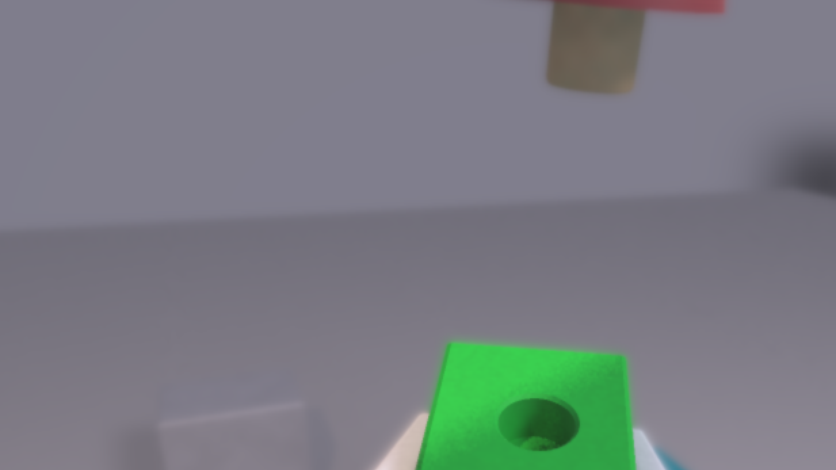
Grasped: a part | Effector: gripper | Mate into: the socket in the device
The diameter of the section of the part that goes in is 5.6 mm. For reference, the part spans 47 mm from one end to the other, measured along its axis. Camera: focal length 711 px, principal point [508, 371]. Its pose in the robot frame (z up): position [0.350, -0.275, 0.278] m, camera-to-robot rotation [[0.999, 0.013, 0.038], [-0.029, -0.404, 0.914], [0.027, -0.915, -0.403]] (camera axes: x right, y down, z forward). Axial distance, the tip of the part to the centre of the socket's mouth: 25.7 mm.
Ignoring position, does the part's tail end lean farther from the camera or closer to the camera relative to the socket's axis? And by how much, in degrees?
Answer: farther, 8 deg
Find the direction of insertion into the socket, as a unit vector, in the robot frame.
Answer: [0.00, 0.25, -0.97]
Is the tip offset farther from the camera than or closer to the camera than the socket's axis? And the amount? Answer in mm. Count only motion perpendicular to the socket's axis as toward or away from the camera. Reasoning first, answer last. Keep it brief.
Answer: Tip at [589, 86], socket at [537, 420]
Gap along the axis ≈ 25.7 mm
Pushed straight in, it lands at [557, 399]
Its miss has a component of 23.5 px farther from the camera
Scale that way ≈ 7.94 px/mm
Offset = 23.5 / 7.94 = 3.0 mm
=> farther, 3.0 mm
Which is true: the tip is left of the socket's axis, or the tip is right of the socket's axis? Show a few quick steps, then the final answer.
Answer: Tip at [589, 86], socket at [537, 420]
Gap along the axis ≈ 25.7 mm
Pushed straight in, it lands at [557, 399]
Its miss has a component of 18.5 px right
Scale that way ≈ 12.05 px/mm
Offset = 18.5 / 12.05 = 1.5 mm
=> right
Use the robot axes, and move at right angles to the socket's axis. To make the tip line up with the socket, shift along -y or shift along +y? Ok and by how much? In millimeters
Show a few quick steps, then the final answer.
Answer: Move right ≈ -1.5 mm, along [0.99, -0.12, -0.03]
Move farther from the camera ≈ -3.0 mm, along [0.12, 0.96, 0.25]
y: -1.5 × -0.12 + -3.0 × 0.96 = -2.7 mm
=> -y, 2.7 mm
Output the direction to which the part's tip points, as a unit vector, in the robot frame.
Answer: [-0.05, 0.11, -0.99]
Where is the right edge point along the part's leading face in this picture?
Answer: [633, 91]
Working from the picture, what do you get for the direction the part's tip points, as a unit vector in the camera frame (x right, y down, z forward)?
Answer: [-0.08, 0.86, 0.50]
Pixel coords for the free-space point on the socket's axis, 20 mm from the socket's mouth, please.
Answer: [555, 190]
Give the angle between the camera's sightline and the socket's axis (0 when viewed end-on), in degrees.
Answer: 48 deg
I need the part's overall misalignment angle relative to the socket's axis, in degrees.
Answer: 9 deg
